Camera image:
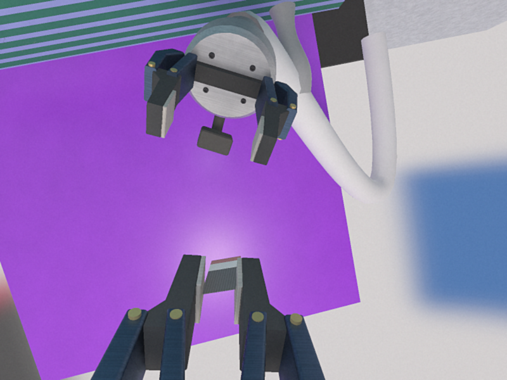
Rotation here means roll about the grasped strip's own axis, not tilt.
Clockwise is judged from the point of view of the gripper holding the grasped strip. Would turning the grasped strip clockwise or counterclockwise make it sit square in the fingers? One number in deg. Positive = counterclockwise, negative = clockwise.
-18
